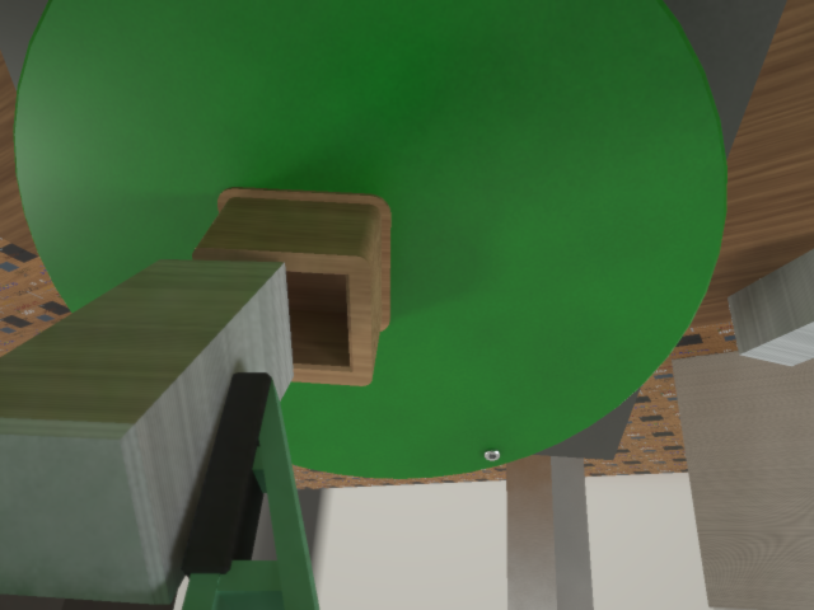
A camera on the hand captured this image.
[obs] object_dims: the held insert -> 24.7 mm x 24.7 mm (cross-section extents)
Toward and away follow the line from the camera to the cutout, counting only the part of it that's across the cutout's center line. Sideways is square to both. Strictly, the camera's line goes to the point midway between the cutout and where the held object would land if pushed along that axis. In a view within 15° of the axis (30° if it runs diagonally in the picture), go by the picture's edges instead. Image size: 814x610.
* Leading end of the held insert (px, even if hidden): (231, 317)
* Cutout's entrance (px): (288, 322)
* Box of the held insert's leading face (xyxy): [170, 263, 289, 368]
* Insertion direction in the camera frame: [0.07, -0.61, 0.79]
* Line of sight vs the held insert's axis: 31°
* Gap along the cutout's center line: 3 mm
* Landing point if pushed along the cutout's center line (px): (236, 307)
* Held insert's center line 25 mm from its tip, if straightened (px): (185, 409)
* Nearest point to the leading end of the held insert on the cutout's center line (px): (284, 332)
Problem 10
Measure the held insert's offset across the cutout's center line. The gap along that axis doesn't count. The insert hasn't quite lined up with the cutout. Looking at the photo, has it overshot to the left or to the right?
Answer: It has overshot to the left.
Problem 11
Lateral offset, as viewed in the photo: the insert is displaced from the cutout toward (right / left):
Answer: Left
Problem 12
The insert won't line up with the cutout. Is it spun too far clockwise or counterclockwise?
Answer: It's spun 2° too far counterclockwise.
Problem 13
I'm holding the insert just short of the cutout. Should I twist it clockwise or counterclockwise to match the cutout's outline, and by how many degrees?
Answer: Clockwise, 2 degrees.
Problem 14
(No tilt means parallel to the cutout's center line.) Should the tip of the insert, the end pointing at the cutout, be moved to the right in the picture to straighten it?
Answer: No
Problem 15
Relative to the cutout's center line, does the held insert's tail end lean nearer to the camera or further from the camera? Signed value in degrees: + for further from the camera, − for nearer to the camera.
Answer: -14
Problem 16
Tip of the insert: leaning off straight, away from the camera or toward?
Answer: Away
